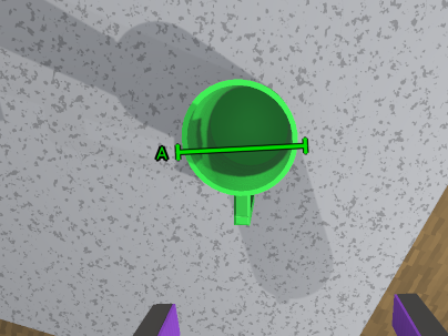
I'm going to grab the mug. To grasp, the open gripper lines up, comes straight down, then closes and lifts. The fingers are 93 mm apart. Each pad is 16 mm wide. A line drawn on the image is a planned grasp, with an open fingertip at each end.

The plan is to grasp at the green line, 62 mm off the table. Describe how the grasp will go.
It's held firmly, and lifts cleanly.
